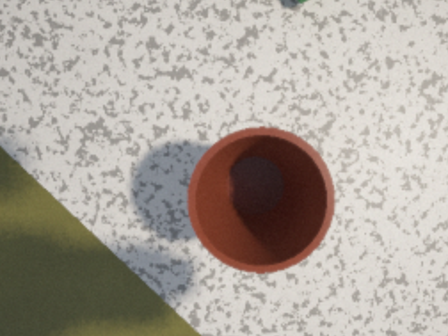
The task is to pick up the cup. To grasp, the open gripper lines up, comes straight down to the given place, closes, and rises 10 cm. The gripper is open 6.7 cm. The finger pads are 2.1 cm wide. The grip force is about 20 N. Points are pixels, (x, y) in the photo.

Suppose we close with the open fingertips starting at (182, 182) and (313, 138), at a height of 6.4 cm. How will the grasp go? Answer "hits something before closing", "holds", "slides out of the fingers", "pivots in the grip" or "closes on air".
holds
